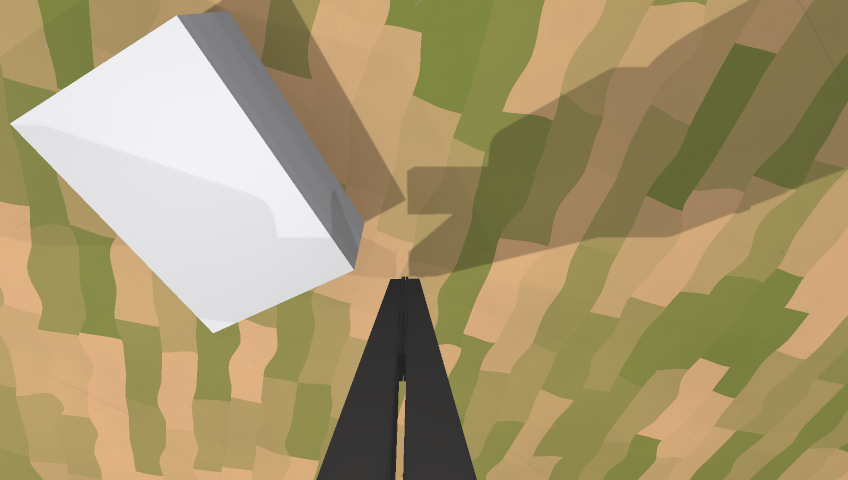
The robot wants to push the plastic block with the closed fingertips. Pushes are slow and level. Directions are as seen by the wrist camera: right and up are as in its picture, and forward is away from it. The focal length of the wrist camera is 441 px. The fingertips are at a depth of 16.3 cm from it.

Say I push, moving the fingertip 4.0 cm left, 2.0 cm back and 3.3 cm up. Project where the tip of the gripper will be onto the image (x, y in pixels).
[278, 193]

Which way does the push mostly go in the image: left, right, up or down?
left

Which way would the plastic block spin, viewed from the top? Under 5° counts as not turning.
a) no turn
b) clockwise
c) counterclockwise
c

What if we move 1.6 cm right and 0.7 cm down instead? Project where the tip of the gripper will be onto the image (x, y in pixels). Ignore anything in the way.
[448, 307]
